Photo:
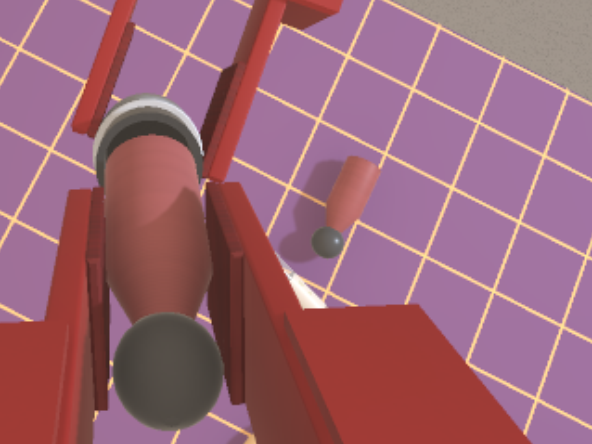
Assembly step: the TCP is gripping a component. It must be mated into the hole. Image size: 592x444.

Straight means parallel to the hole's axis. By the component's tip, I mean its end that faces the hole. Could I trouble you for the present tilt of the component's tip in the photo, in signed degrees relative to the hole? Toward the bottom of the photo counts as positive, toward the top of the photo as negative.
-30.3°

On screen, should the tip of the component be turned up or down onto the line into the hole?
down

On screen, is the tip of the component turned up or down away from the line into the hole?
up

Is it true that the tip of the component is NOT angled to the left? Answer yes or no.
no

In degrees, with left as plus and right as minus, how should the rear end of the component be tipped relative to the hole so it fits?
+2.2°

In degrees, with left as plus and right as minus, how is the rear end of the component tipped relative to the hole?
-2.2°
